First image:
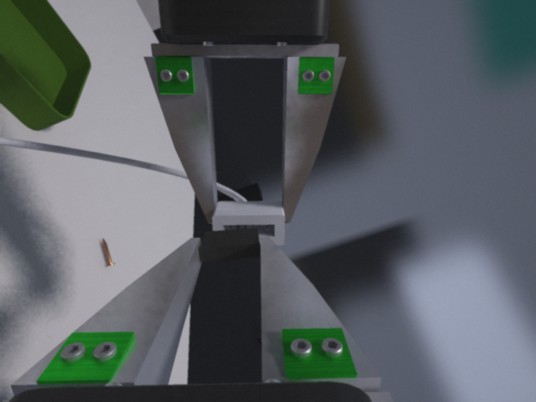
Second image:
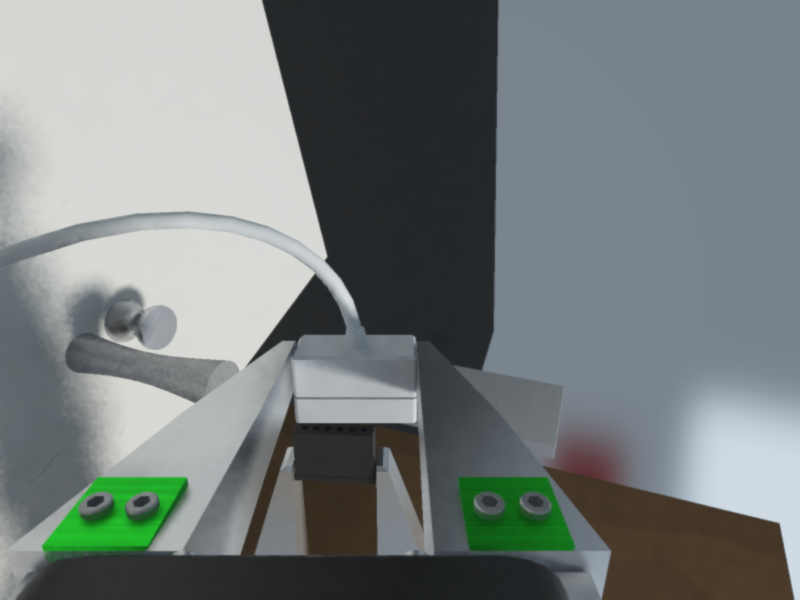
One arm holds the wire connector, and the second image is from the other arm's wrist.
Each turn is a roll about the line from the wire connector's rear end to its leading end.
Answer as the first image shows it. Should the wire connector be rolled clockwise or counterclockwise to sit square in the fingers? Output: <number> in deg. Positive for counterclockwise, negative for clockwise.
-3.9
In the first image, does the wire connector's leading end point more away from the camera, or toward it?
away
